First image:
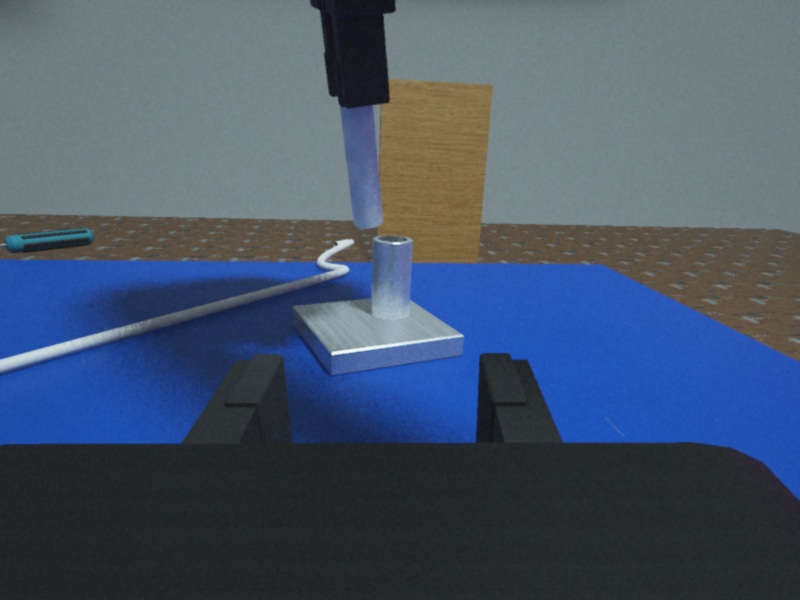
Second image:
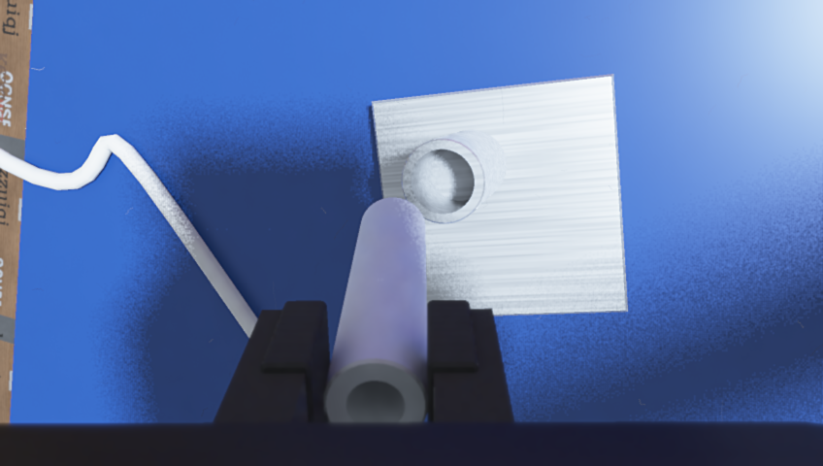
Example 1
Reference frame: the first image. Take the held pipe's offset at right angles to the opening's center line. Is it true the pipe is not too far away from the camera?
No

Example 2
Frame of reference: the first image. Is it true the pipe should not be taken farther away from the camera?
Yes

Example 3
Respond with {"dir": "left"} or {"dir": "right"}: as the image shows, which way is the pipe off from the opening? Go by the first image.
{"dir": "left"}

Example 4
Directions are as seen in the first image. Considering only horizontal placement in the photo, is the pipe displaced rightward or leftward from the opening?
It's displaced leftward.

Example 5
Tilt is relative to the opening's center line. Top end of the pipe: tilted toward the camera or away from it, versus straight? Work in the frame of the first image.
Toward

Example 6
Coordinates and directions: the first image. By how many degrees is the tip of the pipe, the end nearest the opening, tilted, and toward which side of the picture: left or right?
6° to the right

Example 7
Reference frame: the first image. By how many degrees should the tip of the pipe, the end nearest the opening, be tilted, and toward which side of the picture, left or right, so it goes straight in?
6° to the left

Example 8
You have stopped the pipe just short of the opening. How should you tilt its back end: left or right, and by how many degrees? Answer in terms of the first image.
Right, 6°
